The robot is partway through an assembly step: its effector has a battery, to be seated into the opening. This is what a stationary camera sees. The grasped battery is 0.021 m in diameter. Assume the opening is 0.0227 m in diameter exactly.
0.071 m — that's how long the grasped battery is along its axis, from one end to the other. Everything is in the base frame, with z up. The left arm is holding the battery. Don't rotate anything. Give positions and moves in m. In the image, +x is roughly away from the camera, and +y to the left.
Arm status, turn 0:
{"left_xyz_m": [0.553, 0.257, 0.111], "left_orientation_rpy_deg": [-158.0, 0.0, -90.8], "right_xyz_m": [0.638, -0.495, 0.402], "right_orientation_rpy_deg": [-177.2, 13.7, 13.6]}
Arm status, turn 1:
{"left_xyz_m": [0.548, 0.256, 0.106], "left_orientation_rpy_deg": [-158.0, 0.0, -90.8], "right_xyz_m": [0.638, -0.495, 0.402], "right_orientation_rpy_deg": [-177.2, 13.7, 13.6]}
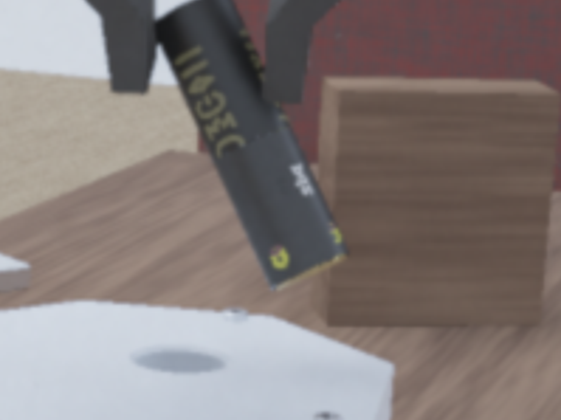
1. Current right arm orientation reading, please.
[-177.2, 13.7, 13.6]
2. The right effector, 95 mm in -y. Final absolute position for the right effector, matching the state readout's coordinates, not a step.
[0.638, -0.590, 0.402]
